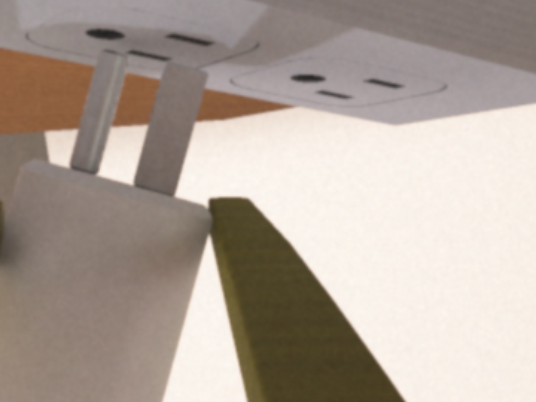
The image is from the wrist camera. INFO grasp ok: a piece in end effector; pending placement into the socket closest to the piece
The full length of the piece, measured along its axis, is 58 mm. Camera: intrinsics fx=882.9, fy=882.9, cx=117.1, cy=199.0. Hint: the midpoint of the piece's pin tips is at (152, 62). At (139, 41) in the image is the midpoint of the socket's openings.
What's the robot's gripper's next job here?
Tilt the piece's rear end 11 degrees right and 7 degrees towards the camera, pivoting on its leading end. Roll it 26 degrees clockwise, as seen from its rear end. Shift the piece 2 mm left. Then guide it straight in.

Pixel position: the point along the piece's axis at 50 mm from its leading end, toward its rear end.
(67, 377)

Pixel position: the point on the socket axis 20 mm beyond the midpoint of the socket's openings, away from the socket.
(128, 171)

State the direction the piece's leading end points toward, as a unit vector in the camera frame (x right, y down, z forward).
[0.26, -0.96, -0.03]

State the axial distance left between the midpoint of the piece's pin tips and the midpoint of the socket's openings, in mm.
3 mm

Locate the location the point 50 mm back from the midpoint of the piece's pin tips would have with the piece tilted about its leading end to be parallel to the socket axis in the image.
(125, 394)

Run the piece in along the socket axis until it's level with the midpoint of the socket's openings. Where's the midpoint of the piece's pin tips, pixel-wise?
(153, 42)
